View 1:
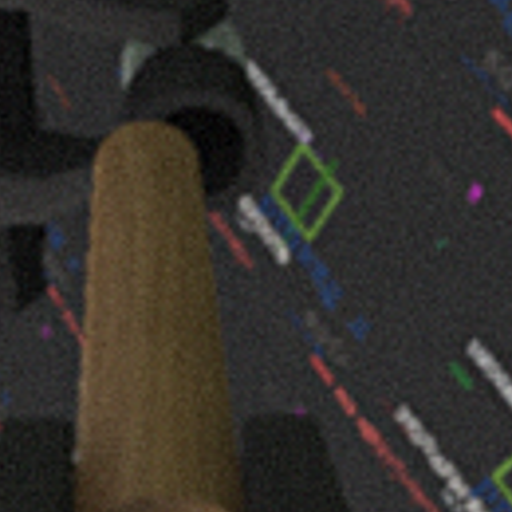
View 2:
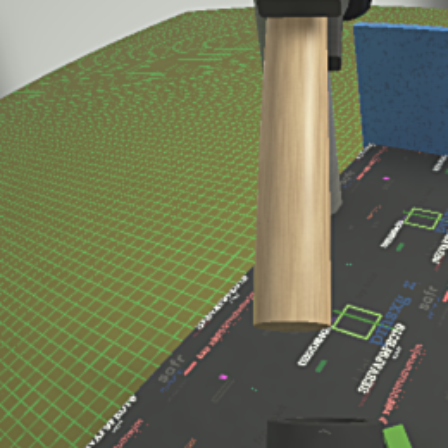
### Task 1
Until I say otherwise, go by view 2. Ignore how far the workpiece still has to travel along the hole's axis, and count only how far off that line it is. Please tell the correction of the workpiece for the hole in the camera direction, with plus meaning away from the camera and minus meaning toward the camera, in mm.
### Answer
+8 mm

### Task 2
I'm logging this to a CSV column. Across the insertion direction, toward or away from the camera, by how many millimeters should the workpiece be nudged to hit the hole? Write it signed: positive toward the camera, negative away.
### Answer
-8

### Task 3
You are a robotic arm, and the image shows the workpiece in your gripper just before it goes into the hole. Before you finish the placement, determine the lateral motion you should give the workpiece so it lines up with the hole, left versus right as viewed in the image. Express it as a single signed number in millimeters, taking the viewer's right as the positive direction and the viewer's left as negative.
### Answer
+7 mm

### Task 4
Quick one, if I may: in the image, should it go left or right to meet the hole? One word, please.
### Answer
right

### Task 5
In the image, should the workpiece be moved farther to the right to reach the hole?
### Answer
Yes
